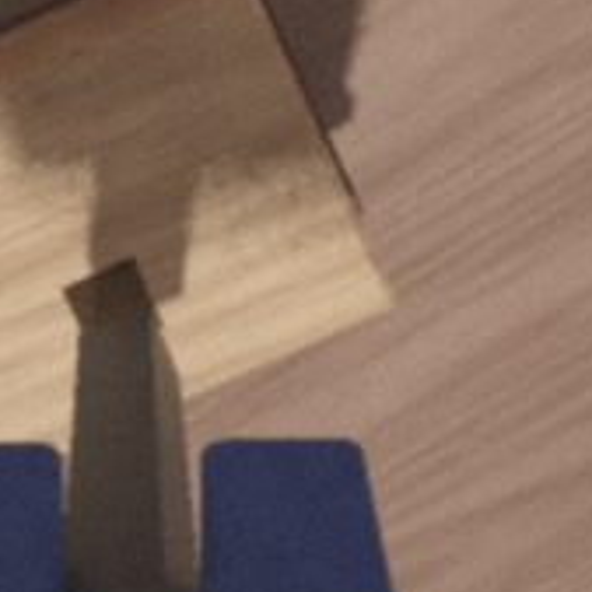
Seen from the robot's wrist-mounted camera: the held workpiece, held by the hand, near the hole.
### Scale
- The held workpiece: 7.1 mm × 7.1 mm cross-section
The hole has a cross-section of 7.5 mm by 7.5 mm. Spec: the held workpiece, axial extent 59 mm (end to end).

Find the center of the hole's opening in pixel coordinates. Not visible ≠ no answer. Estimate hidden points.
(112, 307)
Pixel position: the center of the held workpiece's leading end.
(128, 353)
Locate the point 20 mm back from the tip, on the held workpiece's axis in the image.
(130, 456)
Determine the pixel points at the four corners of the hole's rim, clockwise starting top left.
(61, 288), (131, 256), (164, 326), (93, 357)
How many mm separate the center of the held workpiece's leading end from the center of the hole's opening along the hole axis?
7 mm
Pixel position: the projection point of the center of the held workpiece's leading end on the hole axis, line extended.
(112, 335)
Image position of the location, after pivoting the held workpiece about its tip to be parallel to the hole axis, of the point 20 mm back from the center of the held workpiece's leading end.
(130, 456)
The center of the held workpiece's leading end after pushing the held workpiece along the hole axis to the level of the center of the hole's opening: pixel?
(128, 324)
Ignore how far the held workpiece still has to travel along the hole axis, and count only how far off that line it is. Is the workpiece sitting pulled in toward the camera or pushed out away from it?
Pushed out away from the camera, 2 mm.
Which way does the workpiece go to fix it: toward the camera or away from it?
Toward the camera, 2 mm.
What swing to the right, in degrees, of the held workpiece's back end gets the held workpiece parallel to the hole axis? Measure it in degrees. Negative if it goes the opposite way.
0
